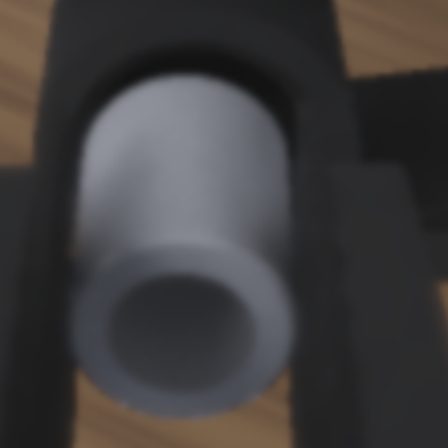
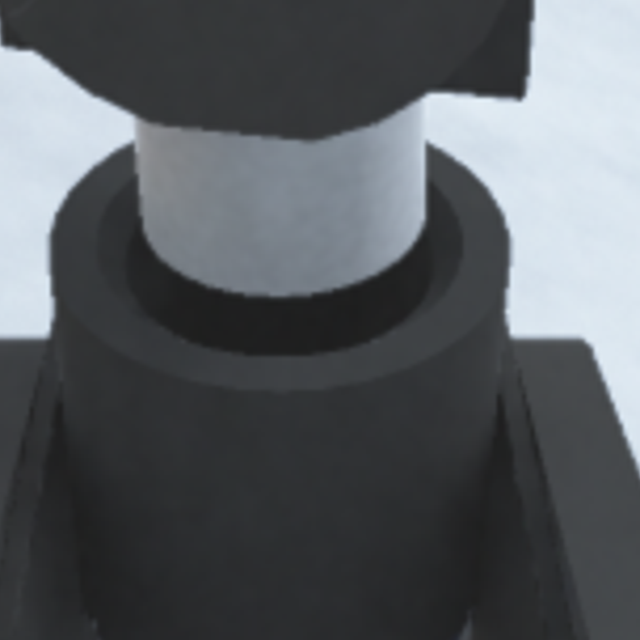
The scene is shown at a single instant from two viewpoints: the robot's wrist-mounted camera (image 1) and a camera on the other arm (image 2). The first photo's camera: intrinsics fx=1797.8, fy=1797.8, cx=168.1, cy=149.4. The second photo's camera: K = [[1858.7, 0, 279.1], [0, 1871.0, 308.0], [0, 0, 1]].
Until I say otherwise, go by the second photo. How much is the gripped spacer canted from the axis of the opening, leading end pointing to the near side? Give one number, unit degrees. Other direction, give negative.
1.3

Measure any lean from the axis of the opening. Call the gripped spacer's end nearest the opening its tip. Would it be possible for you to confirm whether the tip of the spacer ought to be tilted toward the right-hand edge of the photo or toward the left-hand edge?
It ought to be tilted toward the left-hand edge.

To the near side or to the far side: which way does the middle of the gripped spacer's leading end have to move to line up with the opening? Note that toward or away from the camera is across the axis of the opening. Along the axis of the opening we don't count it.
Near side

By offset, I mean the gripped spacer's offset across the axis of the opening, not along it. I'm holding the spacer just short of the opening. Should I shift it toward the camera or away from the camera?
I should shift it toward the camera.
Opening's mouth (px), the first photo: (195, 158)
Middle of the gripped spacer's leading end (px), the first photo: (185, 165)
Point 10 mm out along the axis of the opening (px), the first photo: (197, 241)
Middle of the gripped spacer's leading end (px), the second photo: (283, 209)
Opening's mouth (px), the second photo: (279, 236)
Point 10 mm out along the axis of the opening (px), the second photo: (279, 43)
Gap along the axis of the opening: 1 mm
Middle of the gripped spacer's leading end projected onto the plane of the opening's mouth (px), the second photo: (283, 227)
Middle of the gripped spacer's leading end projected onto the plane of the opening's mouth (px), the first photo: (185, 157)
